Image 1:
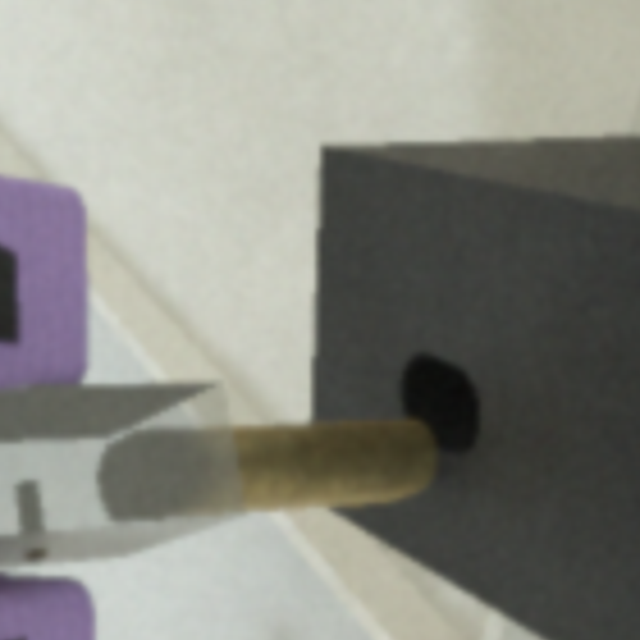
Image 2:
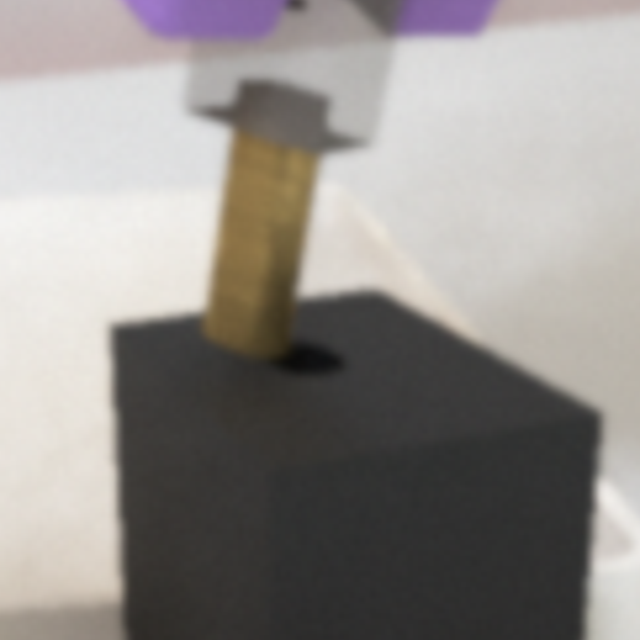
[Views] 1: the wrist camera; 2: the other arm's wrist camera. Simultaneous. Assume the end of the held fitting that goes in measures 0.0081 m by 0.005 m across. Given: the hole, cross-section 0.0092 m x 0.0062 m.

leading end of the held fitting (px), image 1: [399, 461]
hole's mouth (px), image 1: [439, 402]
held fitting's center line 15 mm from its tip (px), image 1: [219, 471]
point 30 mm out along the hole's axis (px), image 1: [11, 462]
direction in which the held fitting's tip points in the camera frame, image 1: [0.80, -0.02, 0.60]
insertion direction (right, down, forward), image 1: [0.87, -0.12, 0.48]
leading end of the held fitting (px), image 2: [244, 341]
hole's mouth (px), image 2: [302, 358]
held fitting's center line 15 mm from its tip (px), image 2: [271, 170]
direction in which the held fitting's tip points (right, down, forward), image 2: [-0.12, 0.90, 0.43]
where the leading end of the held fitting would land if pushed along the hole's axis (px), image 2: [244, 358]
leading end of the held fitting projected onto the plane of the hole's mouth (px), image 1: [417, 458]
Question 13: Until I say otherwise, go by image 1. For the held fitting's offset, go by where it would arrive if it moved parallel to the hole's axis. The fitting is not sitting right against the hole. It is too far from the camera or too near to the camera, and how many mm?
Too far from the camera, by 4 mm.
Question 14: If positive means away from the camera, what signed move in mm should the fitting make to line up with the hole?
-4 mm
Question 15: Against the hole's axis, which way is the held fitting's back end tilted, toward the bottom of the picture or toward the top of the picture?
up
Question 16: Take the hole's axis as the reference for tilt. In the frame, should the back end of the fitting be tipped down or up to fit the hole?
down
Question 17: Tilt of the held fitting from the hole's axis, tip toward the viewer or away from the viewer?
away
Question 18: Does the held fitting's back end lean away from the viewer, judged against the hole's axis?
no
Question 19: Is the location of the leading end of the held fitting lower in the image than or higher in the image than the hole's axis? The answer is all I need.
lower
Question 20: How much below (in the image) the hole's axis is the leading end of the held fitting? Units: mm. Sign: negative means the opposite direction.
4
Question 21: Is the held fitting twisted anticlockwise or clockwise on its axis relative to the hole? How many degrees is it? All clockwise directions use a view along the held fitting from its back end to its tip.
anticlockwise, 29°
